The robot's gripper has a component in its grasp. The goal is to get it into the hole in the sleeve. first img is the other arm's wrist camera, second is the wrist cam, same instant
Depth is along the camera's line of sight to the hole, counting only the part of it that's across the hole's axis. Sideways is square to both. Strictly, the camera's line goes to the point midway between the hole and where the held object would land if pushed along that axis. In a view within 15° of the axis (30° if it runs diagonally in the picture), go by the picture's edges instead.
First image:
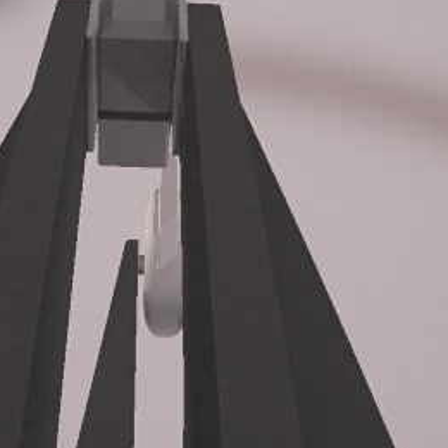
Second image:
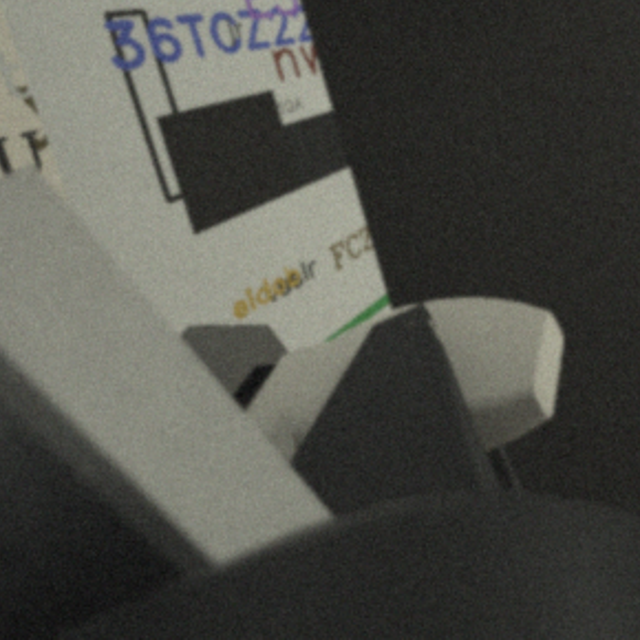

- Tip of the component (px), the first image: (168, 184)
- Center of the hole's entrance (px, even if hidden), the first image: (134, 111)
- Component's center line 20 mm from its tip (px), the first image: (166, 251)
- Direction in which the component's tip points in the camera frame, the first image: [-0.02, -0.68, -0.73]
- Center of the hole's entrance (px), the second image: (231, 410)
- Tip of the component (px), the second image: (266, 396)
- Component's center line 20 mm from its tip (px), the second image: (380, 382)
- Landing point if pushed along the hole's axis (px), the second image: (204, 391)
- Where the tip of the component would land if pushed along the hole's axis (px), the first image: (174, 117)
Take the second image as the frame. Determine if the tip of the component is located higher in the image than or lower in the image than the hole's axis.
Higher
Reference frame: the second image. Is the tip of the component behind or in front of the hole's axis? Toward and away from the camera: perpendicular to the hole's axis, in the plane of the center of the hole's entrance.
In front
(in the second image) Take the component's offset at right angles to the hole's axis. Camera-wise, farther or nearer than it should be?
Nearer
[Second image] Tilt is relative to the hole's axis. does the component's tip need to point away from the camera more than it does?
yes
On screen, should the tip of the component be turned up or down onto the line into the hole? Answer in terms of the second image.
up
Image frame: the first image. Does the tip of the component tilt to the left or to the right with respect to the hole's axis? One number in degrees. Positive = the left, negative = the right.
2.2
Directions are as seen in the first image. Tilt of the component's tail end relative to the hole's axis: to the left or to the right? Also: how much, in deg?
2.2° right
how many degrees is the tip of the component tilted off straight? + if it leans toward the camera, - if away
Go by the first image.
+7.6°
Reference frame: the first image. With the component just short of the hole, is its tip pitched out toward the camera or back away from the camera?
Out toward the camera
